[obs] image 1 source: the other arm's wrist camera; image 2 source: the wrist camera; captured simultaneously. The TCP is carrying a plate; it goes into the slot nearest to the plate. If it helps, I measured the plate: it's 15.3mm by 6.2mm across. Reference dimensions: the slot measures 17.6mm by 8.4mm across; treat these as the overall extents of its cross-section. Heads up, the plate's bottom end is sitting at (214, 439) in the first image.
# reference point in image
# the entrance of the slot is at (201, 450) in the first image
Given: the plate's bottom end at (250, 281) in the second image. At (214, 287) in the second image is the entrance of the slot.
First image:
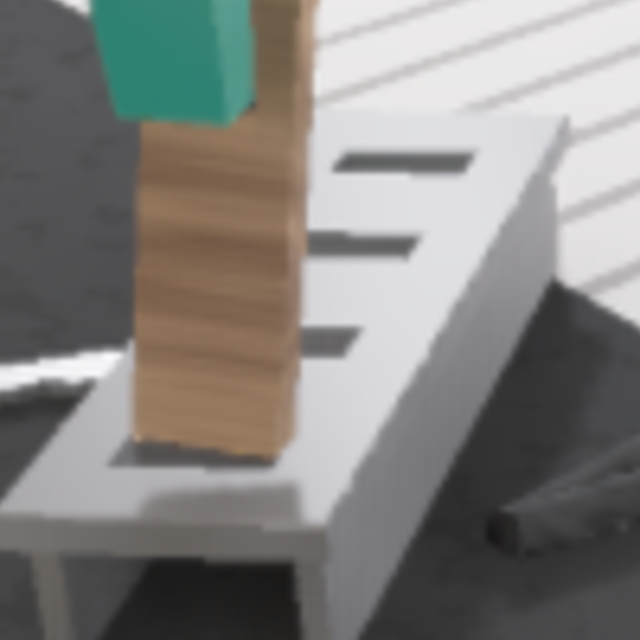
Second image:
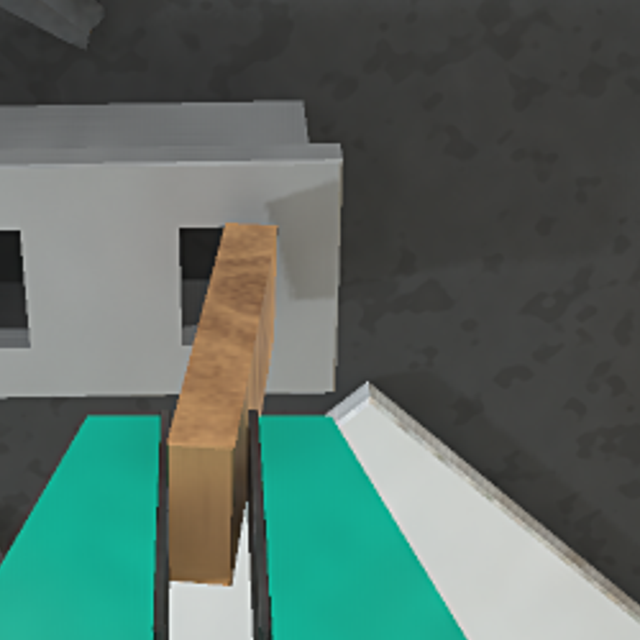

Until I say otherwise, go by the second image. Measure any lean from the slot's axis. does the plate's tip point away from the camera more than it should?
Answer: yes
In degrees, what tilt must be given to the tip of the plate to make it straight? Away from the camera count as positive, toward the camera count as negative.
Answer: -8°
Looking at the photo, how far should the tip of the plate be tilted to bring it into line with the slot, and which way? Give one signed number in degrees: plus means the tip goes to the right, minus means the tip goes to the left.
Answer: -7°
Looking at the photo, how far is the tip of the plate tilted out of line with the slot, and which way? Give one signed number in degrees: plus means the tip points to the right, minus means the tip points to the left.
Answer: 7°
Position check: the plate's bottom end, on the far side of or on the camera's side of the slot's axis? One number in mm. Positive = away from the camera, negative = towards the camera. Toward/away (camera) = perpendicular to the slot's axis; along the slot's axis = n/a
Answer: -3.1
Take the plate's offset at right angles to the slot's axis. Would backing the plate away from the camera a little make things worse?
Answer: No
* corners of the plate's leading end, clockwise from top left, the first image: (130, 437), (152, 418), (296, 440), (277, 460)
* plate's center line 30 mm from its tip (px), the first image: (225, 156)
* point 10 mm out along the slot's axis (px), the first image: (188, 363)
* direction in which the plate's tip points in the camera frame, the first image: [-0.13, 0.93, 0.36]
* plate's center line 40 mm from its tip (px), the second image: (211, 461)
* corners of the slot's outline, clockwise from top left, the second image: (178, 227), (247, 226), (248, 344), (182, 345)
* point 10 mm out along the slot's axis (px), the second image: (215, 334)
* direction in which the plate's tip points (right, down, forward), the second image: [0.13, -0.39, 0.91]
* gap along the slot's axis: 3.6 mm
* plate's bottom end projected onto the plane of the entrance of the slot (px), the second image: (249, 264)
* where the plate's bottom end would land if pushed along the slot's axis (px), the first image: (218, 470)
